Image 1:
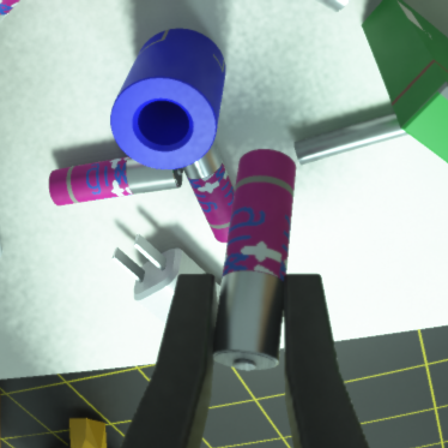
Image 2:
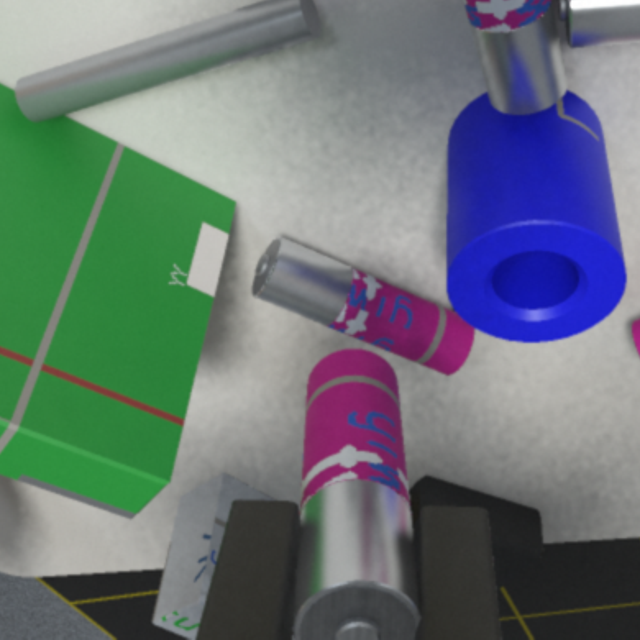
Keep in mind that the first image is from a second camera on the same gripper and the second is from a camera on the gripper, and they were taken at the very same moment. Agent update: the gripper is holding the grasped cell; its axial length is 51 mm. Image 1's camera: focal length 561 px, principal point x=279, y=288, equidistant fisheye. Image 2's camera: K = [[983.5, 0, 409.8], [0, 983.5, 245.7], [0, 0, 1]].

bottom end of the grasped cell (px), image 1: x=267, y=165
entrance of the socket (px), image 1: x=162, y=125
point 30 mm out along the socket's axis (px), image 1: x=143, y=188
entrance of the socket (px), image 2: x=535, y=287
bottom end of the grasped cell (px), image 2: x=352, y=386
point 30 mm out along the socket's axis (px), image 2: x=546, y=434
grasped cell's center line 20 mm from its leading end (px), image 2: x=354, y=465
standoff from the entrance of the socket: 22 mm
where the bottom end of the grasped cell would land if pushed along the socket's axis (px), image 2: x=362, y=284
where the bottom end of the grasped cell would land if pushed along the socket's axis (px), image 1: x=268, y=121

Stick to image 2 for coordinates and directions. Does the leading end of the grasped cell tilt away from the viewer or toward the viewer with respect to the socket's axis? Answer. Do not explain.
away

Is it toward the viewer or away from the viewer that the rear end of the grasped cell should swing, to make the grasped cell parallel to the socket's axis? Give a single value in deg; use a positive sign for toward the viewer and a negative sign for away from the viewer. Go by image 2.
-20

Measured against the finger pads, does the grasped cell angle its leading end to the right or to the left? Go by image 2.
left

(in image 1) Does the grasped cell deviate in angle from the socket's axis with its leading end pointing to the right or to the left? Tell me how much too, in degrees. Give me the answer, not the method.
right, 1°
